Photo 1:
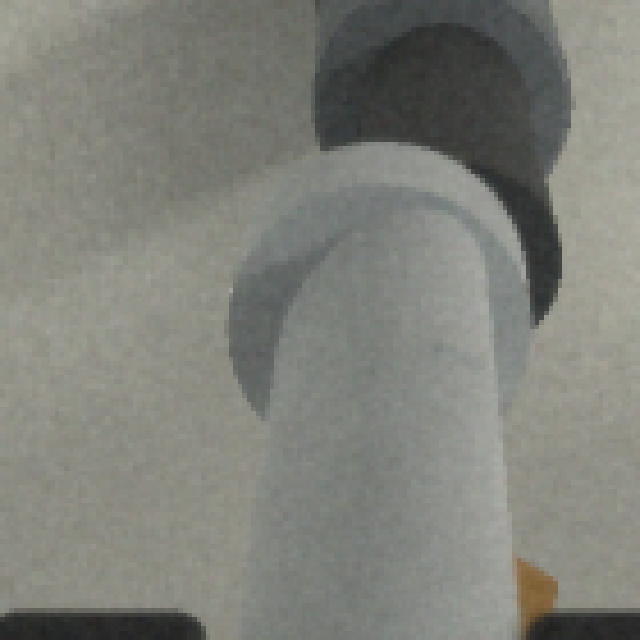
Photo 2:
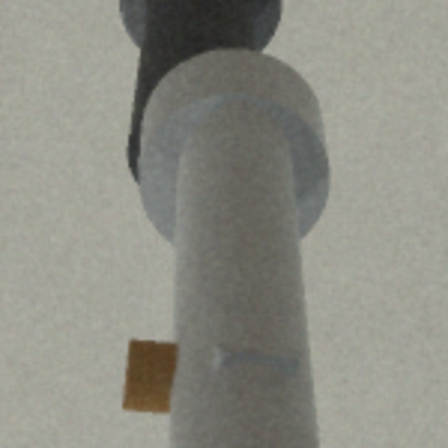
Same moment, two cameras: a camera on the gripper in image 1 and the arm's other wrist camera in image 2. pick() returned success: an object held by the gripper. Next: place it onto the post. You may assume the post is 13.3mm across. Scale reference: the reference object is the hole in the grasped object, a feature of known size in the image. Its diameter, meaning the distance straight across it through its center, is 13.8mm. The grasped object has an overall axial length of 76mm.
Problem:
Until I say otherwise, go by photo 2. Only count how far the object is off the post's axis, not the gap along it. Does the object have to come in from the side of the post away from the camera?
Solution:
No
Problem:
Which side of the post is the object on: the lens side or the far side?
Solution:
the lens side
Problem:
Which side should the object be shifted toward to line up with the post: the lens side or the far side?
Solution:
the far side
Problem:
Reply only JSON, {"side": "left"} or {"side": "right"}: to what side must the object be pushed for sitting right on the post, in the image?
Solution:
{"side": "left"}
